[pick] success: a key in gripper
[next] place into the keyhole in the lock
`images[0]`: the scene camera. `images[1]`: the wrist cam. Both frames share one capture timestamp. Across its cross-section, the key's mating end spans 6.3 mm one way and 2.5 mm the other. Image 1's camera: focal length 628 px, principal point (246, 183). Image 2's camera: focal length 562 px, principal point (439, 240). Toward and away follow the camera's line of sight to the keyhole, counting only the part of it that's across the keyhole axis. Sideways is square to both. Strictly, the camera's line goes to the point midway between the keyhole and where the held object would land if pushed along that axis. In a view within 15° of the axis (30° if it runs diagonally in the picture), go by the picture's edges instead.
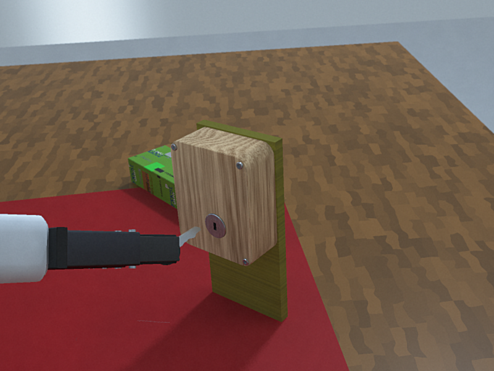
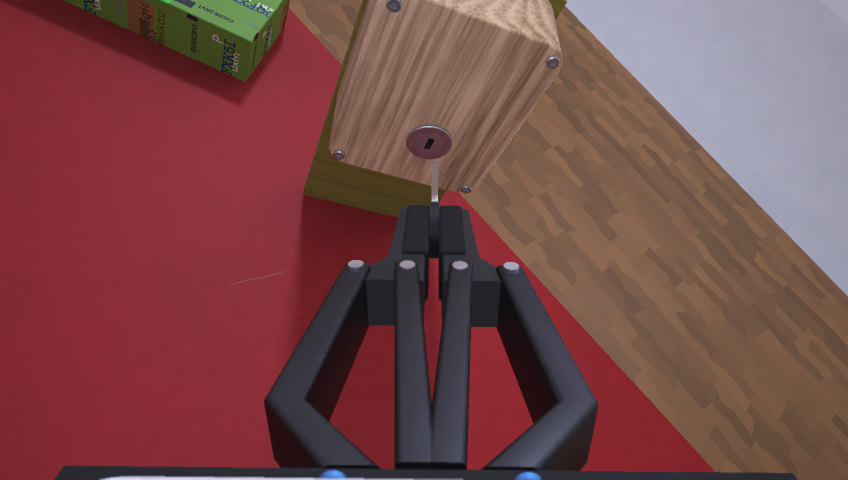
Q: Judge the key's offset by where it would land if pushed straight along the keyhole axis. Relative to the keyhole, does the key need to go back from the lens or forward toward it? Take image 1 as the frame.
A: Back from the lens, 5 mm.
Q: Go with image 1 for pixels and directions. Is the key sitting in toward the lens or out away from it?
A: in
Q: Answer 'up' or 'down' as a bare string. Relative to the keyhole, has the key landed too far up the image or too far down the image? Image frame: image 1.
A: up
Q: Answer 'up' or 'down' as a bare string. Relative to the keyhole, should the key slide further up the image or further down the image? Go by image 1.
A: down
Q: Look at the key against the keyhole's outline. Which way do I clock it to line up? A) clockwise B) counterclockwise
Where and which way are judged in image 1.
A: A
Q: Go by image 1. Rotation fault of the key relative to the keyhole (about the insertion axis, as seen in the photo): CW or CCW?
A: CCW
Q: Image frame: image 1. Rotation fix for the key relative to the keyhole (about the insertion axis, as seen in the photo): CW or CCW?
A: CW
